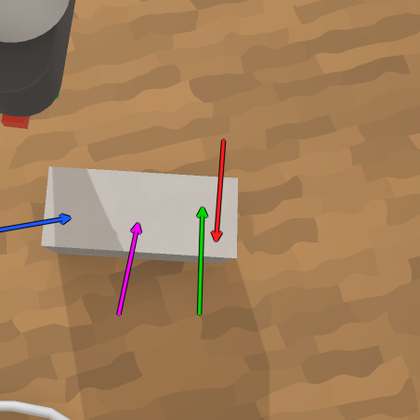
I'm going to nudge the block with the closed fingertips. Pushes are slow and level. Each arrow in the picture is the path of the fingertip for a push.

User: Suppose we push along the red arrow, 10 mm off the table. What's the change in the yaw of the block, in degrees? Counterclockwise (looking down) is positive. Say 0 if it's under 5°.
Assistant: -41
